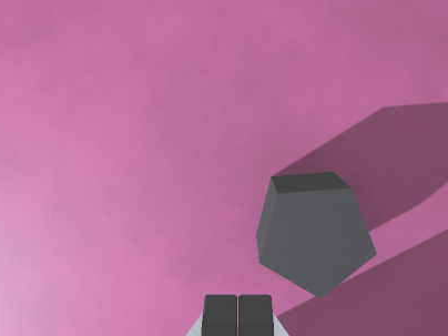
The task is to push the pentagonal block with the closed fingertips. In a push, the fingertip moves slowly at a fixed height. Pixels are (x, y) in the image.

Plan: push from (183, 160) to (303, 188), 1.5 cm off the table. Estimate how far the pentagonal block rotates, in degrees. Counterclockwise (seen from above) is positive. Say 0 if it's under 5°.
-35
